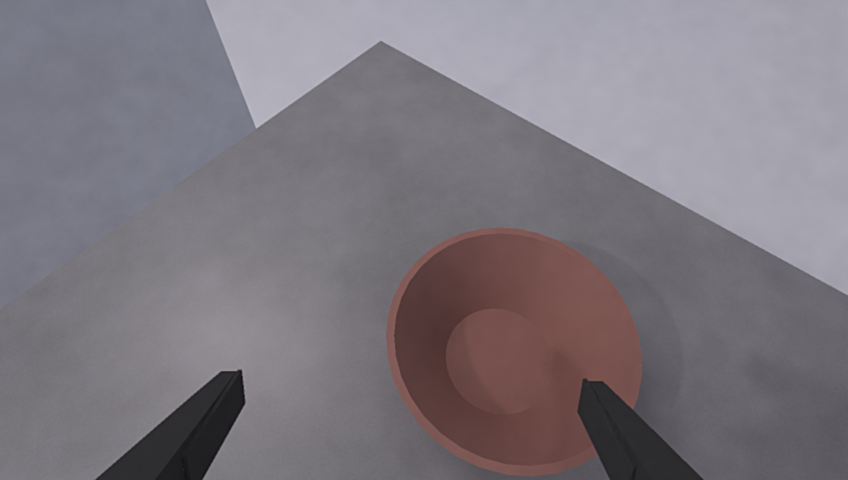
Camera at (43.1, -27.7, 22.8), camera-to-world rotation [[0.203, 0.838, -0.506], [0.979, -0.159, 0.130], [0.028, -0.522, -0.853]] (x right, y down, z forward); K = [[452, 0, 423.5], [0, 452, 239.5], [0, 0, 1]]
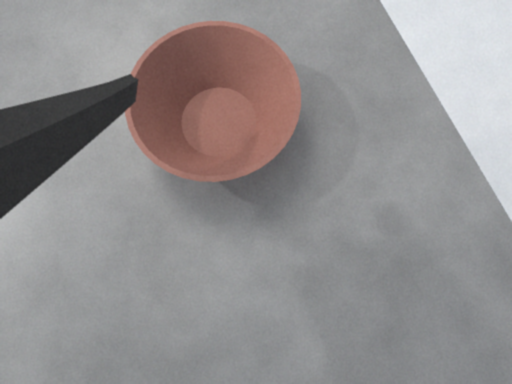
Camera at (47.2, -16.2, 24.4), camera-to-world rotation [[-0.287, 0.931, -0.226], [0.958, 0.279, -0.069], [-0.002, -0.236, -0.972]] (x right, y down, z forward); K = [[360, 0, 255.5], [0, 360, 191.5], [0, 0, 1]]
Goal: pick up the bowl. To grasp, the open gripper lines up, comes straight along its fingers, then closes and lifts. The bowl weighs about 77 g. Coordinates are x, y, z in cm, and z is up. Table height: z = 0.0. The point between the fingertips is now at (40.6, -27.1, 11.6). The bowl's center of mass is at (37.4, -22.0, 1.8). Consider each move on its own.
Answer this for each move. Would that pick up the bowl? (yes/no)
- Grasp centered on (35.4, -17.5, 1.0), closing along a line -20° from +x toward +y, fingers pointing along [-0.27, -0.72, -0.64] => no
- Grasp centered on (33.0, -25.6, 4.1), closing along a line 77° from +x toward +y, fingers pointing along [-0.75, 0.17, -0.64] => no
